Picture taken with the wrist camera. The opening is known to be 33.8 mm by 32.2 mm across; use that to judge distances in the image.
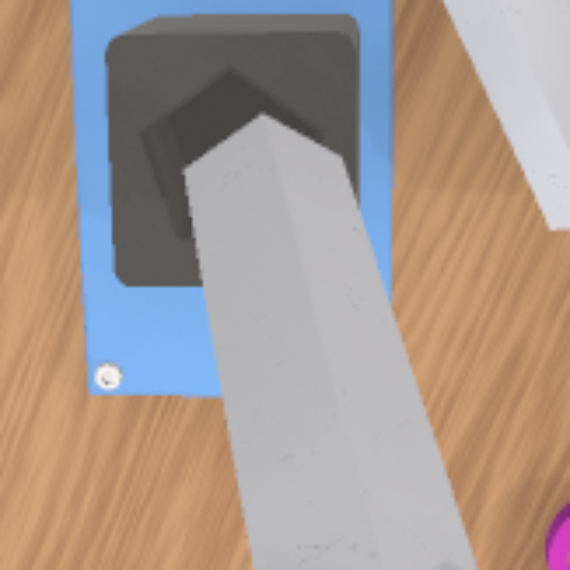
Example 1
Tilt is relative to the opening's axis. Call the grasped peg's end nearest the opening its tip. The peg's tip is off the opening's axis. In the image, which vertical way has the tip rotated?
Up
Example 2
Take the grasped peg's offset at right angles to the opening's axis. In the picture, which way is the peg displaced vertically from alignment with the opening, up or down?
Down
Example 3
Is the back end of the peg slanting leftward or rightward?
It slants rightward.
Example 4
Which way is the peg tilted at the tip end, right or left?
Left
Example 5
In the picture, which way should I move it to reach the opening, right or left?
left
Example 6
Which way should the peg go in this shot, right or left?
It should go left.
